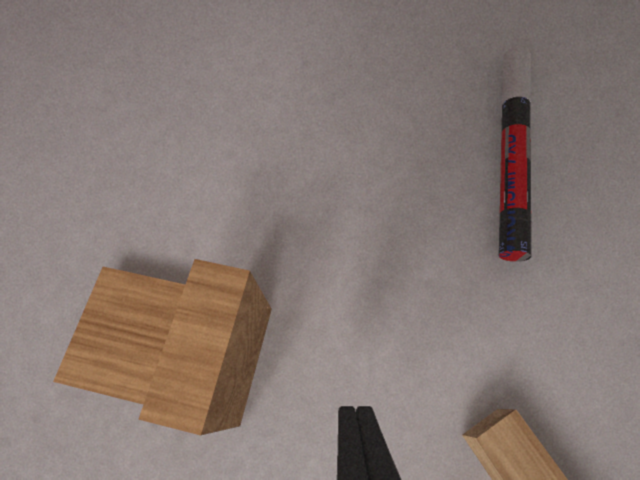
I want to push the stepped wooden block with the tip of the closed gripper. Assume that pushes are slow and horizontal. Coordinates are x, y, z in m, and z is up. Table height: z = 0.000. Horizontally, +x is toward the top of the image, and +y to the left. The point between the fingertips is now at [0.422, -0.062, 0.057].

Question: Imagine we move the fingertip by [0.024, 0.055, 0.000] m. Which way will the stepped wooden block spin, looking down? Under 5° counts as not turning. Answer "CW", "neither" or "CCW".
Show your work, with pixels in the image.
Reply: The push goes from [355, 425] to [210, 358].
In the image, it goes mostly left.
The center of mass is at [190, 346]. Projected to the push's height, it's at [164, 335].
The push's line passes through the center of mass.
Pushing left, through the center of mass, slides it with almost no turn.
Answer: neither

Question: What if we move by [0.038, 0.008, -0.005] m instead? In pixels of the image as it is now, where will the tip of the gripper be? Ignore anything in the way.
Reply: [331, 323]
